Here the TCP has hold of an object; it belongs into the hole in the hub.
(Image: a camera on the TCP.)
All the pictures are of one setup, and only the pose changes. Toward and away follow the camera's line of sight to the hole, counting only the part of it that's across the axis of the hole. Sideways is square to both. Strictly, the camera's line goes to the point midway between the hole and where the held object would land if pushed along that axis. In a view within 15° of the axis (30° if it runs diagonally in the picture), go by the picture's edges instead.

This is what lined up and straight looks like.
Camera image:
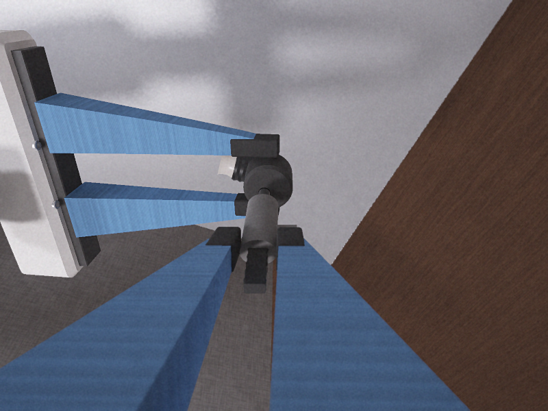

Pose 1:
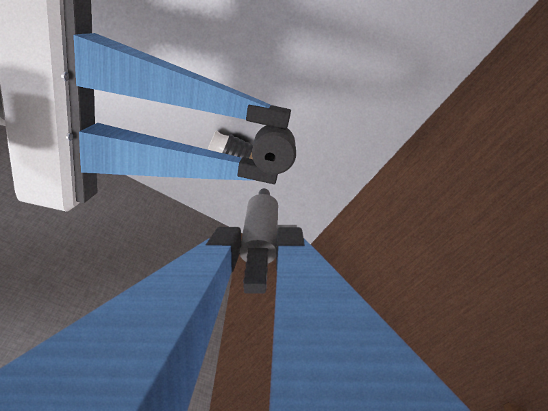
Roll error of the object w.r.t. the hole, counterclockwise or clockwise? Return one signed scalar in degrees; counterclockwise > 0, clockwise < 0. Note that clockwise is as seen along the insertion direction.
11.1

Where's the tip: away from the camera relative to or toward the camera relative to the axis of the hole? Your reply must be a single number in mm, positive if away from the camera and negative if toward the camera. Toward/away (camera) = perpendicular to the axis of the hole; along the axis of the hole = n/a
7.7

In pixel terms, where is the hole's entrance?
(270, 157)

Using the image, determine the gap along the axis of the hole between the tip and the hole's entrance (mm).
28.7 mm

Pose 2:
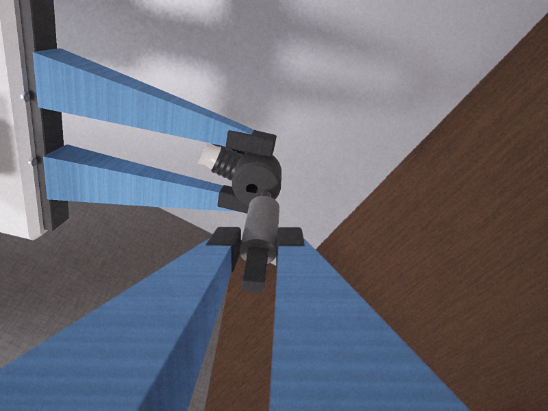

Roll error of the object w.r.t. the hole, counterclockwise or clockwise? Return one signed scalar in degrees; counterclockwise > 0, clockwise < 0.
4.6

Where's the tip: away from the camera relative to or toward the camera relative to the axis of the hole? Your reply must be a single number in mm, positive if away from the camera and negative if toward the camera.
1.5

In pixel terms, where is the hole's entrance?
(251, 189)

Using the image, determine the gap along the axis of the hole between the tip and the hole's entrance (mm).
1.5 mm

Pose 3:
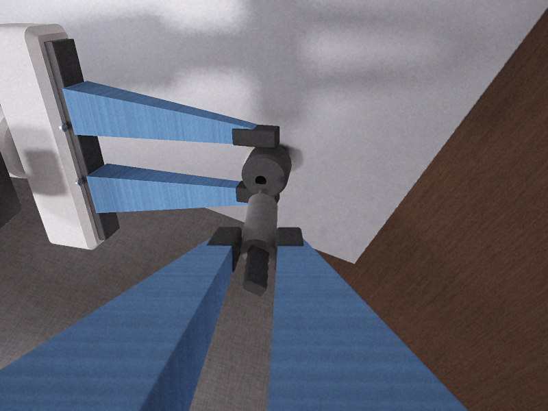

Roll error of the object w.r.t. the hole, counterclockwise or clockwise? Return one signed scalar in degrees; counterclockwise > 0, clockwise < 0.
-31.0

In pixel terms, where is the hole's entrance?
(260, 180)

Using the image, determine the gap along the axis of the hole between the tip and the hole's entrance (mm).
11.5 mm

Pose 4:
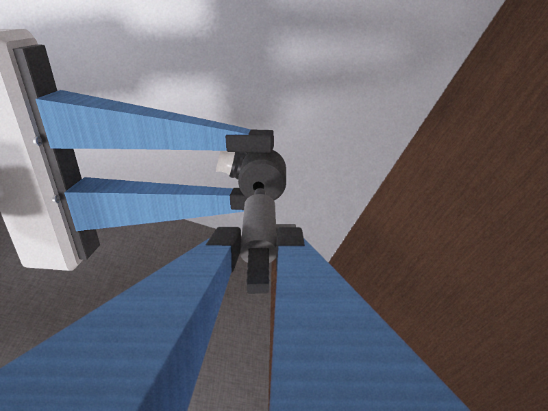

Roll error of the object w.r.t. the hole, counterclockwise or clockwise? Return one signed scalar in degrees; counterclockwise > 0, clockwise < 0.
0.0

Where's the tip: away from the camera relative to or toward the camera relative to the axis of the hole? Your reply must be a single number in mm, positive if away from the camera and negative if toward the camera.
-0.2

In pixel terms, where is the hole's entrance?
(258, 186)

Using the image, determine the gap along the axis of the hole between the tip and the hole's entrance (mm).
6.6 mm
